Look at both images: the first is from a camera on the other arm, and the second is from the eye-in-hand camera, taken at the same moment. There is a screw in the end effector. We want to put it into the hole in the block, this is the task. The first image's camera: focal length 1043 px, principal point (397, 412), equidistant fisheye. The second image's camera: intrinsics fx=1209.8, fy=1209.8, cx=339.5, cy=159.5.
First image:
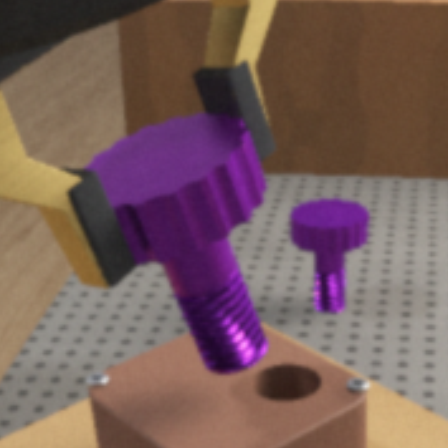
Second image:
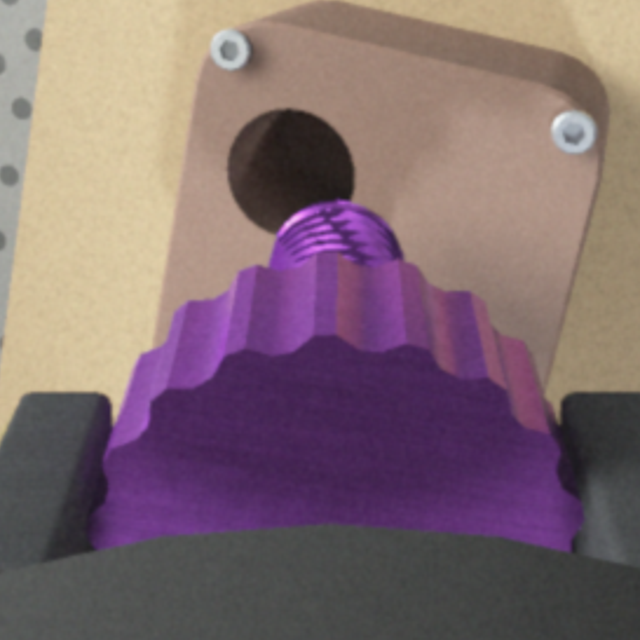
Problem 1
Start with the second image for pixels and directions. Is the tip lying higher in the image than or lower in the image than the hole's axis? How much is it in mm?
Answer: Lower, 10 mm
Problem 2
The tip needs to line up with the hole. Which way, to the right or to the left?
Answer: Left
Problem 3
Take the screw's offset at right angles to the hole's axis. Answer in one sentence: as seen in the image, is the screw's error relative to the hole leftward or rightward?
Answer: Its error is rightward.
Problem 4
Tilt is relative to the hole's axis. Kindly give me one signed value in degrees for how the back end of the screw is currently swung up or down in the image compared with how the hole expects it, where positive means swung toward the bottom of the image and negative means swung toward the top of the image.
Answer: +8.1°
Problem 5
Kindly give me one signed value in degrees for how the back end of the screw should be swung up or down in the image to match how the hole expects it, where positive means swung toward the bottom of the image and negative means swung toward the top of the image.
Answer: -8.1°
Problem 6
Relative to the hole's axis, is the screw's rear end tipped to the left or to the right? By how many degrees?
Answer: Right, 13.6°
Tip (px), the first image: (236, 354)
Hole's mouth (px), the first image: (286, 382)
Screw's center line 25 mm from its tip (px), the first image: (207, 284)
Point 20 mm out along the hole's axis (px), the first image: (284, 322)
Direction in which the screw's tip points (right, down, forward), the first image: [0.22, 0.73, 0.64]
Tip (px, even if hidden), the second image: (337, 260)
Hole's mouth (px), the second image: (290, 174)
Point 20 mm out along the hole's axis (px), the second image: (250, 206)
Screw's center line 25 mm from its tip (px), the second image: (336, 345)
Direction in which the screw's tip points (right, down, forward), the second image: [0.00, -0.36, 0.93]
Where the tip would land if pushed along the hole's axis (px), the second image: (354, 239)
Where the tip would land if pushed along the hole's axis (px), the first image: (238, 387)
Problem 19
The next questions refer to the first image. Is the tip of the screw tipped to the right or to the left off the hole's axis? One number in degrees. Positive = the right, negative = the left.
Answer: 15.0
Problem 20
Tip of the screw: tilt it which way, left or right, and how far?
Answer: 15.0° to the left
